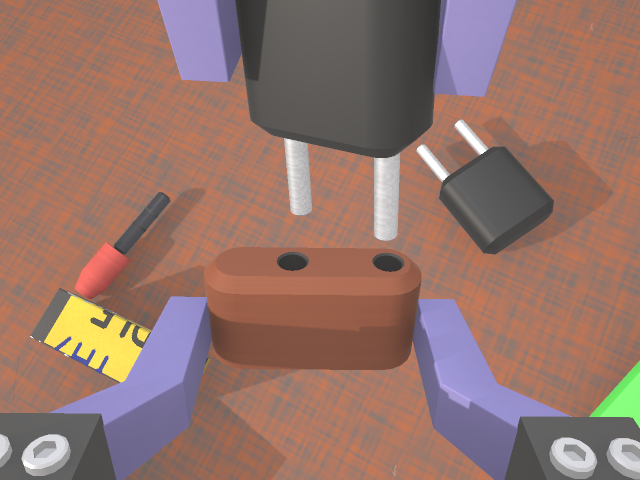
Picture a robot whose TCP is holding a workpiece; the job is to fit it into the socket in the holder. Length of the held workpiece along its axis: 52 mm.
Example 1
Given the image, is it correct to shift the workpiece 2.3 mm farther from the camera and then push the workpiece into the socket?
Not yet. That move goes the wrong way. Tilt the workpiece's tail end 4° right, pivoting on its tip. Roll it 33° counterclockwise, as seen from its tail end. Shift the workpiece 2.3 mm closer to the camera. Then push it straight in.
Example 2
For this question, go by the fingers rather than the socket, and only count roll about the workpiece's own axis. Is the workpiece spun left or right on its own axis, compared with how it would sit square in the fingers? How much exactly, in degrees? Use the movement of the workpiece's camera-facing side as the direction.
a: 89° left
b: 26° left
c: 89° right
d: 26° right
b
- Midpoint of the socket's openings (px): (340, 261)
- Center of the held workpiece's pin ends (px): (341, 223)
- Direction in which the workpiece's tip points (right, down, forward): [0.05, 0.83, 0.55]
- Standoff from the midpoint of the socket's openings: 7.5 mm
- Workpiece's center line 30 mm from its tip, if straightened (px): (348, 68)
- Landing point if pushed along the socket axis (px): (340, 254)
